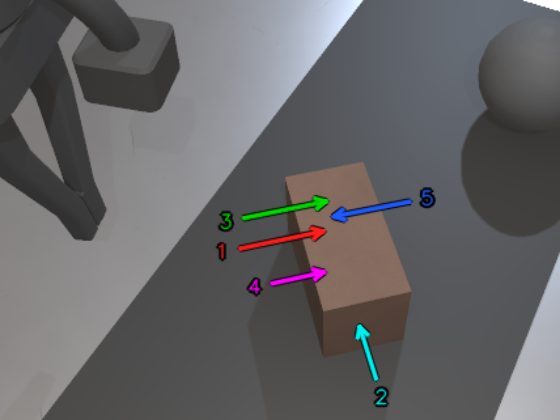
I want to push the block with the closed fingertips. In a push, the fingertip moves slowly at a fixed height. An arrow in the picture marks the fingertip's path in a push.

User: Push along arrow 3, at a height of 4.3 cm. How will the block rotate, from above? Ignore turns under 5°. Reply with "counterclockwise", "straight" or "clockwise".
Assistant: clockwise
